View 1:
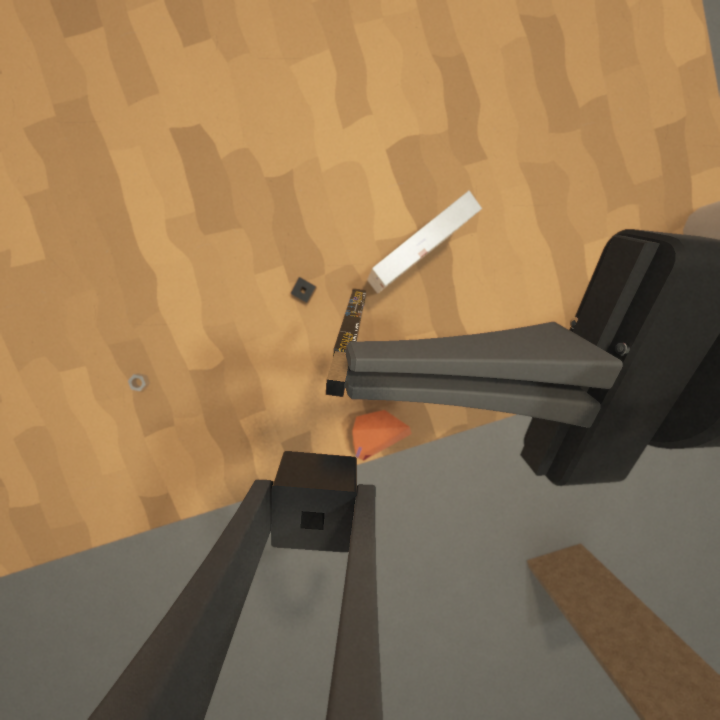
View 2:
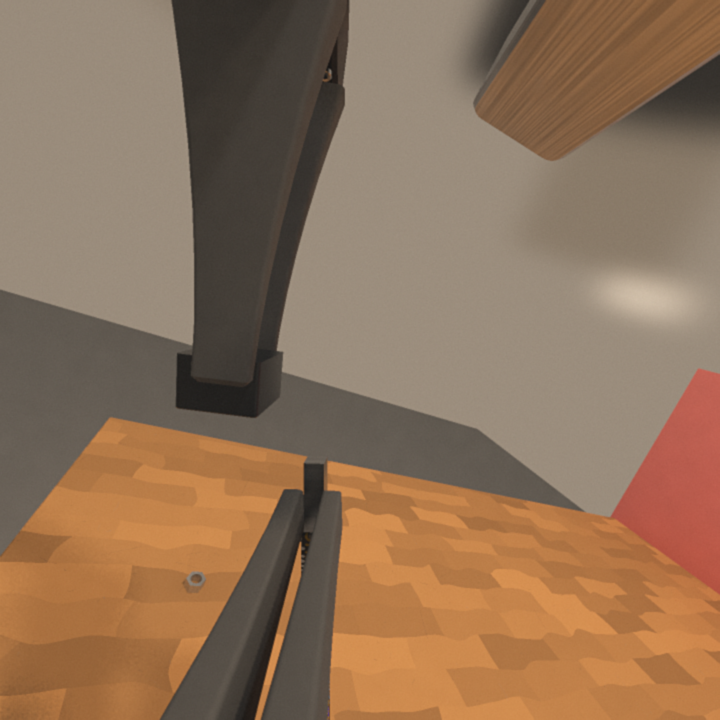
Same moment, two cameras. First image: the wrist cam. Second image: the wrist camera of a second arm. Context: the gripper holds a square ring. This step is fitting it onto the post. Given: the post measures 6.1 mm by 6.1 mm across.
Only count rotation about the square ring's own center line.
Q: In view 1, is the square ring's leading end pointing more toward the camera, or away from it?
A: Away

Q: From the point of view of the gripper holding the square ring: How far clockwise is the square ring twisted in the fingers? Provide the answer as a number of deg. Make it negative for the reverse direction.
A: 6

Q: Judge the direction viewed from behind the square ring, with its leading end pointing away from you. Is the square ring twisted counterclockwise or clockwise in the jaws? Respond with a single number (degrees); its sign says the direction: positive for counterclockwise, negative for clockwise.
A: -6

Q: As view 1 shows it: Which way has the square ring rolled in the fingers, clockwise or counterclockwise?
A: Clockwise
